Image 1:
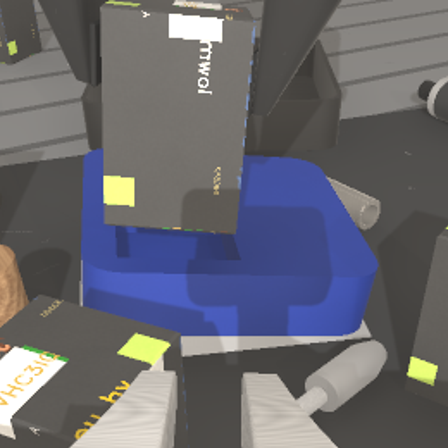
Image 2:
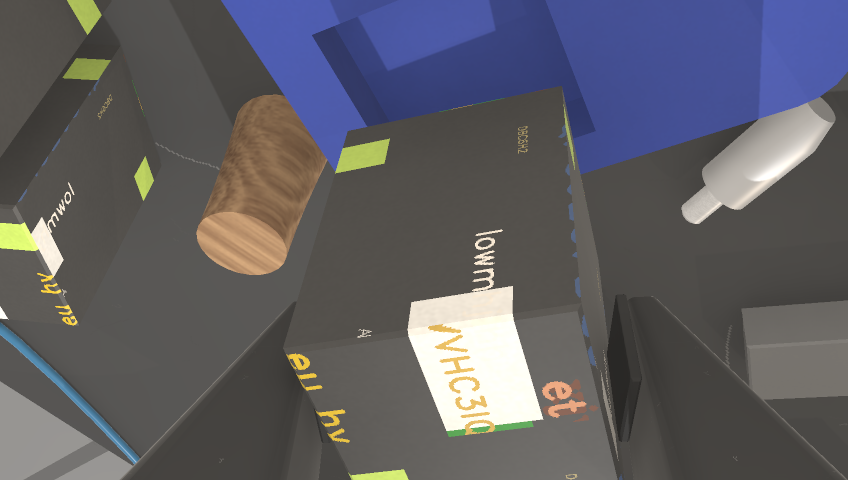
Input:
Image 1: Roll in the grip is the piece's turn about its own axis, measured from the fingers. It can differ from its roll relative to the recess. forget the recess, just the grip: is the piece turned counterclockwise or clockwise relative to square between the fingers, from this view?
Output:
counterclockwise
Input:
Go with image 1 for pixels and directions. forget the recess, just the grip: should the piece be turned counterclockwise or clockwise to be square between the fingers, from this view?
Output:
clockwise
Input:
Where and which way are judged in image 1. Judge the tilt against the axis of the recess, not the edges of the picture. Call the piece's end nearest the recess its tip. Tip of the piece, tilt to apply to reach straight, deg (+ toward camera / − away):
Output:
-7°
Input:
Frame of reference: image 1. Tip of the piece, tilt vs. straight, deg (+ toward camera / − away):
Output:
7°
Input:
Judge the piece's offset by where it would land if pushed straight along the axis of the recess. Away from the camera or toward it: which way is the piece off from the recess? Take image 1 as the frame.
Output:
toward
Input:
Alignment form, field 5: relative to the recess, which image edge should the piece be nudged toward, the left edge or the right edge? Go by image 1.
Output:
Right edge
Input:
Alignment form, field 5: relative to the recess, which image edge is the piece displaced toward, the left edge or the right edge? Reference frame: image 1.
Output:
Left edge
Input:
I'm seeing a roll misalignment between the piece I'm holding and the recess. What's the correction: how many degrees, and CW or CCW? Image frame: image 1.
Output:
8° CCW
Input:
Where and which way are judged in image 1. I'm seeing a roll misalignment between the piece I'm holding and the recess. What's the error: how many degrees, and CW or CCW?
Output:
8° CW
